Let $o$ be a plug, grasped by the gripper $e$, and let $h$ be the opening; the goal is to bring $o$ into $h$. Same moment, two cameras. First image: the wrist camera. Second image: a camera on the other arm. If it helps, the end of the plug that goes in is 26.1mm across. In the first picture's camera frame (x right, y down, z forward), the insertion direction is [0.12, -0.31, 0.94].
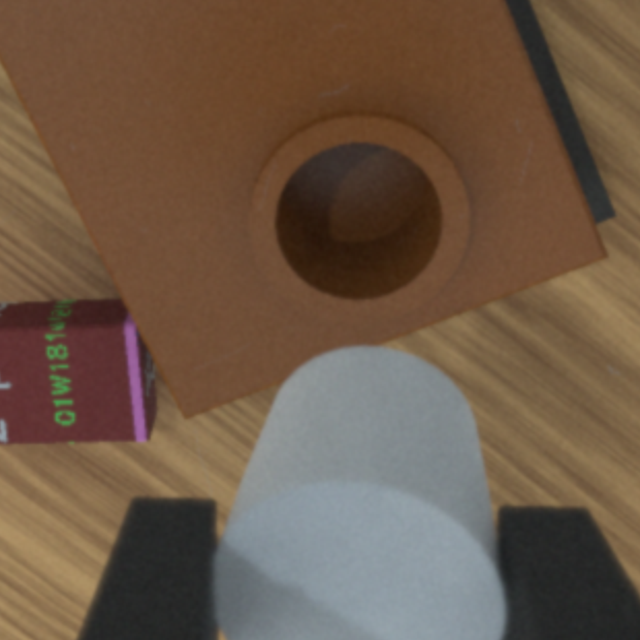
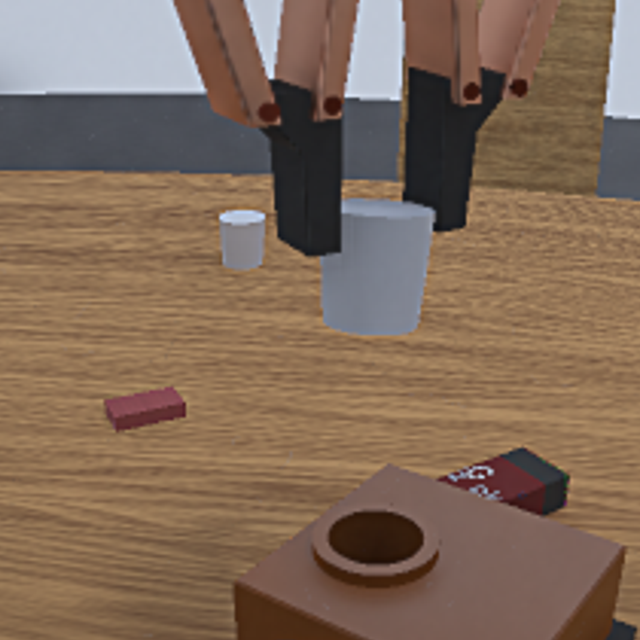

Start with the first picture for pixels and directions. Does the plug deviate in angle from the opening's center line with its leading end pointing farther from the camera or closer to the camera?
closer
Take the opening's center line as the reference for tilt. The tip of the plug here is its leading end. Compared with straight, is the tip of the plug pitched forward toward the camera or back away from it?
The tip is pitched forward toward the camera.
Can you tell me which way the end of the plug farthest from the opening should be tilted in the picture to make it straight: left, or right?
Right
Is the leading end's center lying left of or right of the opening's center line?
left
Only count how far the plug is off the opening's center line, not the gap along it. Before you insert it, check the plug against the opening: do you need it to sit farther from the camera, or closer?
Closer
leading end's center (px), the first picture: (371, 436)
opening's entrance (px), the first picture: (358, 222)
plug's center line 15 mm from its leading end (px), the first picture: (363, 515)
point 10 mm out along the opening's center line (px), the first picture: (360, 243)
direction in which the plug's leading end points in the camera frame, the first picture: [0.21, -0.40, 0.89]
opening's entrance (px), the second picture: (375, 536)
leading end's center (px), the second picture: (370, 322)
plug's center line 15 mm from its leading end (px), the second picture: (374, 263)
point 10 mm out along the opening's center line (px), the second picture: (376, 505)
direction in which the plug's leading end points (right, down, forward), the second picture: [-0.08, 0.93, 0.35]
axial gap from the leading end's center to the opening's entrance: 60 mm
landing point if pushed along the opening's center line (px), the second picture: (364, 525)
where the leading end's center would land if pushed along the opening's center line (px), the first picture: (355, 259)
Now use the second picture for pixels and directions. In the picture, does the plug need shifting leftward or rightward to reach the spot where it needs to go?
It needs shifting rightward.
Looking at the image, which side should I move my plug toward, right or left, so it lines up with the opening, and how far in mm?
Right, 3 mm
